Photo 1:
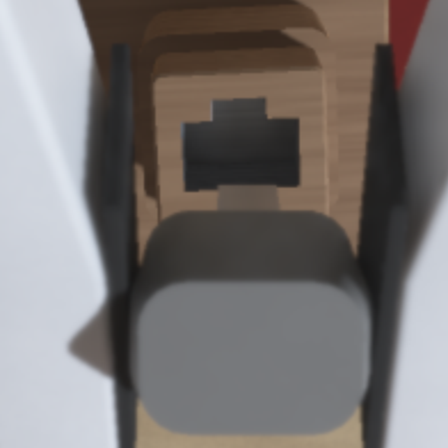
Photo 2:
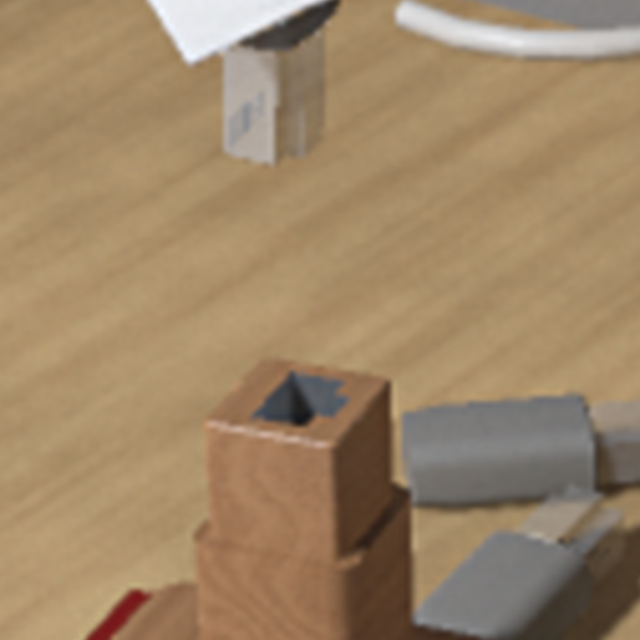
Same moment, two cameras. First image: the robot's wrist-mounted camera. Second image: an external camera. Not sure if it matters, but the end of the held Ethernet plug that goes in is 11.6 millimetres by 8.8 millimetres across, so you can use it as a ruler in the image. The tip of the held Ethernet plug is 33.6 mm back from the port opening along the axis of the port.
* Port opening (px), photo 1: (241, 154)
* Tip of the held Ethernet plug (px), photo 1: (247, 247)
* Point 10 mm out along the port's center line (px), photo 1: (242, 173)
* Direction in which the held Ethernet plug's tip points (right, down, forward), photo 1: [0.01, -0.27, 0.96]
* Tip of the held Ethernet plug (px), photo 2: (271, 141)
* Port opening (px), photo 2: (297, 399)
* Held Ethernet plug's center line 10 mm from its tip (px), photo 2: (272, 62)
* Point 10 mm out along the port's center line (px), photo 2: (294, 325)
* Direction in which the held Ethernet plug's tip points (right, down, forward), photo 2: [-0.02, 0.82, 0.57]
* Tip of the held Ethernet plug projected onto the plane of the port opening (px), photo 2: (283, 396)
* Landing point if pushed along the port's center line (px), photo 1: (241, 172)
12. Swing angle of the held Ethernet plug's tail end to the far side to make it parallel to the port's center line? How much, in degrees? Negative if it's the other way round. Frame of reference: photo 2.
1.0
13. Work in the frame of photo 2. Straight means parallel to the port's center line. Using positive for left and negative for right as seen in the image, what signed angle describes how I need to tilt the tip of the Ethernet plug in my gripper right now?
-3.3°
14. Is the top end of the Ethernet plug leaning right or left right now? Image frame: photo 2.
Right
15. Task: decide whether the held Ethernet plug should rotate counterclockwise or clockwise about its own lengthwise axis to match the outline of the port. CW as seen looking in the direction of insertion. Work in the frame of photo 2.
Counterclockwise
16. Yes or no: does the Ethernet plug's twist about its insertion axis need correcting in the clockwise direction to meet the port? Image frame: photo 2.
No
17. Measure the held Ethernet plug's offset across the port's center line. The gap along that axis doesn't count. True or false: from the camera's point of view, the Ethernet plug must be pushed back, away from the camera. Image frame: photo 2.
False
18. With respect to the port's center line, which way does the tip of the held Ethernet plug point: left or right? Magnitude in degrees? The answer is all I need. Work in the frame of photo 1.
0.6° right
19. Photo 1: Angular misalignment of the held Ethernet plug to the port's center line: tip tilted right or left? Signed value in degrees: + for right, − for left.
0.6
